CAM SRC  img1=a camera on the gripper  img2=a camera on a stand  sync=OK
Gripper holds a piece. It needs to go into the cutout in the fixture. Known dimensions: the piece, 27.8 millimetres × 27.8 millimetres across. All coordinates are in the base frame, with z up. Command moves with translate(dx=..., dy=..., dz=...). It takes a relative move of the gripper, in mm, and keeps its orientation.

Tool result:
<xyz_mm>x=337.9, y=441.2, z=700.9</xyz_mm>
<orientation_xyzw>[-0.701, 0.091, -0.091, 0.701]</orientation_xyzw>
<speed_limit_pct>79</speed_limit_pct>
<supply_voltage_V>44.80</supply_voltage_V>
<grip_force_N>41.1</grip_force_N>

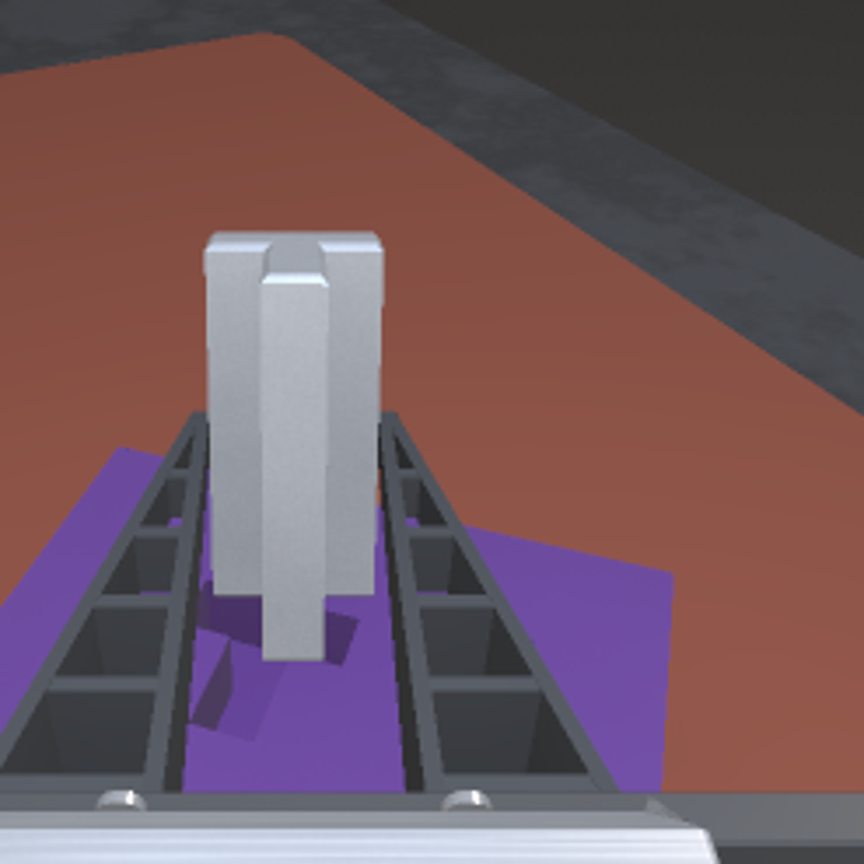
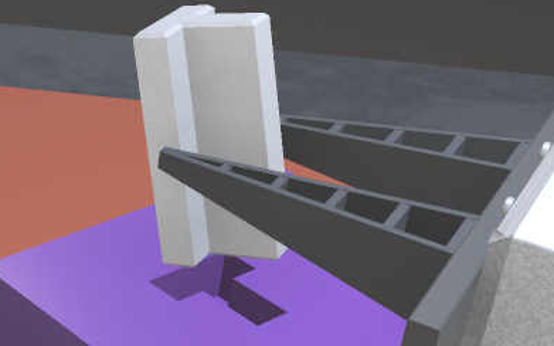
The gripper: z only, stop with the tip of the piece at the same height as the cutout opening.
translate(dx=0.0, dy=0.0, dz=-8.3)
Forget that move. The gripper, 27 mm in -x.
translate(dx=-27.0, dy=0.0, dz=0.0)
